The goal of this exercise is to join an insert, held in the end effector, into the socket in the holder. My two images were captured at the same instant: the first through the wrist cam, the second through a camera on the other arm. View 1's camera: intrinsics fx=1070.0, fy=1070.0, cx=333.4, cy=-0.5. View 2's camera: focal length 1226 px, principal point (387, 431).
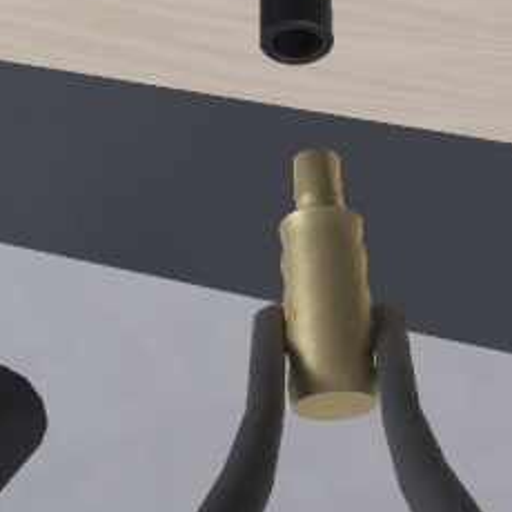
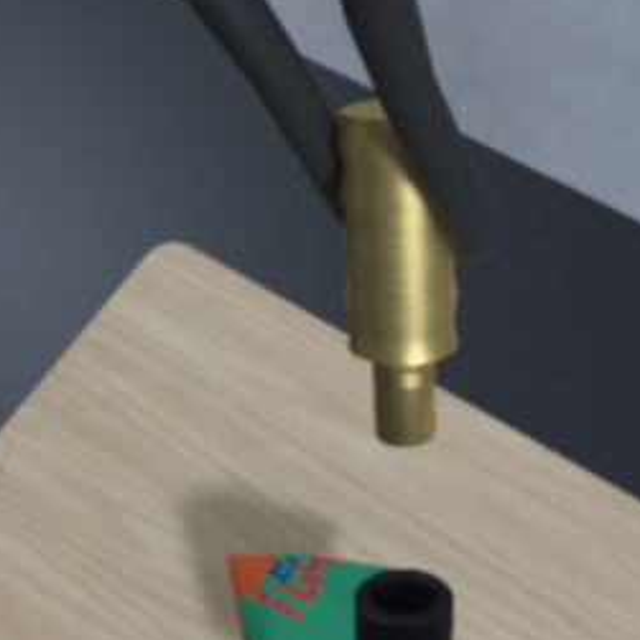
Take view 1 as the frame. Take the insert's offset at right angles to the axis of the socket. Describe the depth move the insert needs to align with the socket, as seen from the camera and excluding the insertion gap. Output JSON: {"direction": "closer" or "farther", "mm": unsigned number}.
{"direction": "closer", "mm": 2.7}
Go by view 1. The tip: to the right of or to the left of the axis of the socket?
Right
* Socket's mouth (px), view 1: (296, 45)
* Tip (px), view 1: (316, 159)
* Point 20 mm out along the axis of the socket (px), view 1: (298, 185)
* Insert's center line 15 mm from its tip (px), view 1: (325, 277)
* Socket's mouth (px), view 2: (404, 593)
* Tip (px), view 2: (405, 434)
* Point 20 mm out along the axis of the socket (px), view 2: (405, 401)
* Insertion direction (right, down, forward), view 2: [0.00, 0.89, 0.45]
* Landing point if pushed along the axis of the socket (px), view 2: (404, 573)
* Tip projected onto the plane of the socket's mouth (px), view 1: (313, 57)
